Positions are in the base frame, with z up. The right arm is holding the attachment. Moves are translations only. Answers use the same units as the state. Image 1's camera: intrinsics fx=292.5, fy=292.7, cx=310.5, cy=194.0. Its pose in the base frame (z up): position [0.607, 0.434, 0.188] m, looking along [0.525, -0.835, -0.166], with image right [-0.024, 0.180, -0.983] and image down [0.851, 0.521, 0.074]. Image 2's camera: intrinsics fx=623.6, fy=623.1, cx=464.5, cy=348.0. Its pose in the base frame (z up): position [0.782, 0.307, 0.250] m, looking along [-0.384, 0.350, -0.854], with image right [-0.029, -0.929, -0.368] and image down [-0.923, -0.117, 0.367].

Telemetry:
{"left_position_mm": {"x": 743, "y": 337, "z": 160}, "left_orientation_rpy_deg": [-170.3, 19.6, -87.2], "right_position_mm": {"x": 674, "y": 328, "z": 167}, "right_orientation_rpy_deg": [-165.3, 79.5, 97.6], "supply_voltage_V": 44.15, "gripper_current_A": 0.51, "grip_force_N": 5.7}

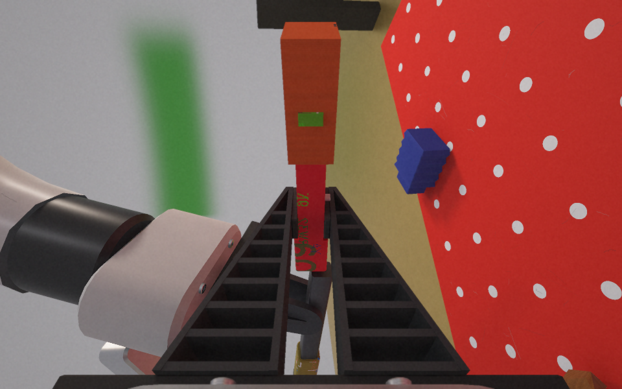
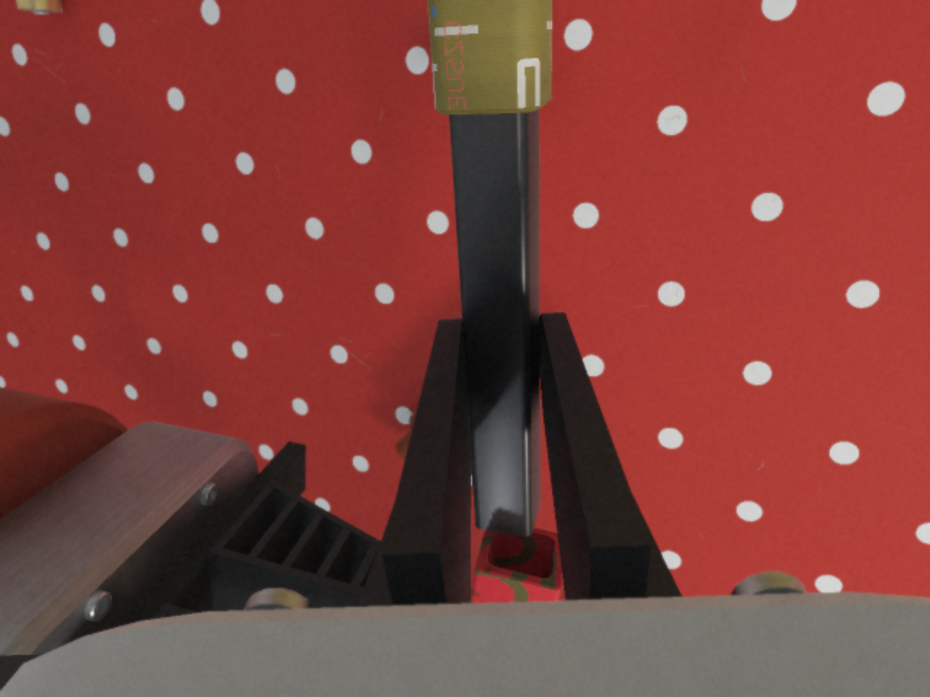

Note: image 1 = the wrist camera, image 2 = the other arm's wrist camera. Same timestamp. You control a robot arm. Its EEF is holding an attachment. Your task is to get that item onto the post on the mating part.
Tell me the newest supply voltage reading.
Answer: 44.15 V
